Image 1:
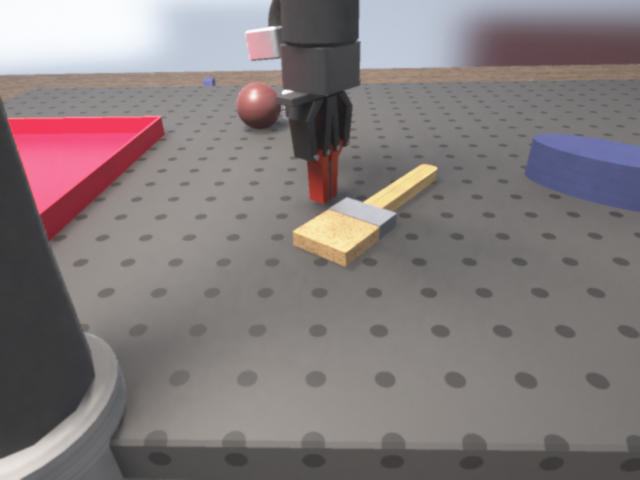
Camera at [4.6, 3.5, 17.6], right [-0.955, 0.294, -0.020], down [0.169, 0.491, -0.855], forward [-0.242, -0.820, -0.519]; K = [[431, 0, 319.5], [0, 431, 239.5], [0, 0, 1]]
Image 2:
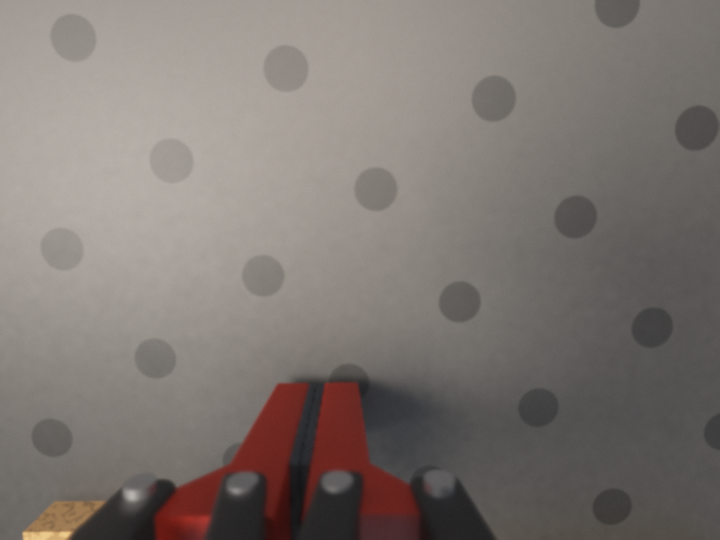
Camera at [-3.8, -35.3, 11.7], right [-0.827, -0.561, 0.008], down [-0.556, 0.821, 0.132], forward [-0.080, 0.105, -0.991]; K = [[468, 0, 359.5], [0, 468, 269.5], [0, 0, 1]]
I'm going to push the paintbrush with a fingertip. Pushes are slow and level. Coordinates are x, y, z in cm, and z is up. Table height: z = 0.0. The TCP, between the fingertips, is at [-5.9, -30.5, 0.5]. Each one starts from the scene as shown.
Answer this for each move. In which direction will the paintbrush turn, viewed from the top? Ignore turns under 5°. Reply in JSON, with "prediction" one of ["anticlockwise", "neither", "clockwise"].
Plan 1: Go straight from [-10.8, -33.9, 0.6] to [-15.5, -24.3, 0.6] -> {"prediction": "clockwise"}
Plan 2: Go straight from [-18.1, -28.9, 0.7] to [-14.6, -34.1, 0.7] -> {"prediction": "anticlockwise"}
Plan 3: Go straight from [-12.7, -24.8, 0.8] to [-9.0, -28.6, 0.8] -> {"prediction": "anticlockwise"}
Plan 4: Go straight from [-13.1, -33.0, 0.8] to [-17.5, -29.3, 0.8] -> {"prediction": "clockwise"}
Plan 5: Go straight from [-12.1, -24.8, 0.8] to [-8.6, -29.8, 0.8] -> {"prediction": "anticlockwise"}
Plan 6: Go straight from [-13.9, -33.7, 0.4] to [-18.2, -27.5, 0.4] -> {"prediction": "clockwise"}
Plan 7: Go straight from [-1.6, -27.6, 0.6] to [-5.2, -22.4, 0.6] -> {"prediction": "anticlockwise"}
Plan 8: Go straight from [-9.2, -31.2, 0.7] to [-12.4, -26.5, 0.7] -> {"prediction": "clockwise"}
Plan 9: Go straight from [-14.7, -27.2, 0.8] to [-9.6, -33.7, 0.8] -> {"prediction": "anticlockwise"}
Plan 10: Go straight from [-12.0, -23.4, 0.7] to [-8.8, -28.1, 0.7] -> {"prediction": "anticlockwise"}
